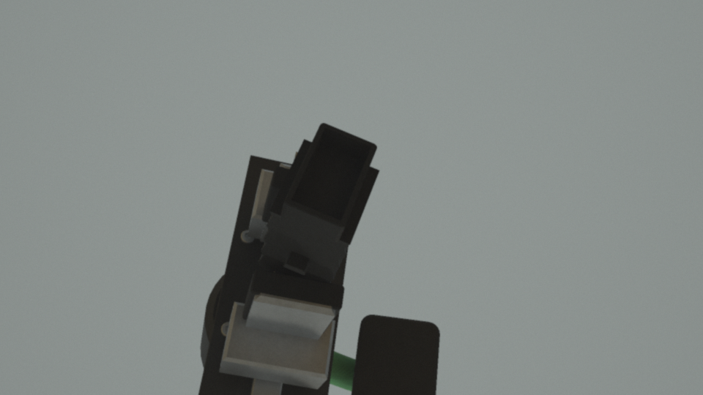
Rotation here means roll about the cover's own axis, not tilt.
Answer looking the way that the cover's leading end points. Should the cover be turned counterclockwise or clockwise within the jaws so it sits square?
clockwise

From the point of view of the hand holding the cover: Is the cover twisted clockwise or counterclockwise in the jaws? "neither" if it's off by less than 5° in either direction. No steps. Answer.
counterclockwise
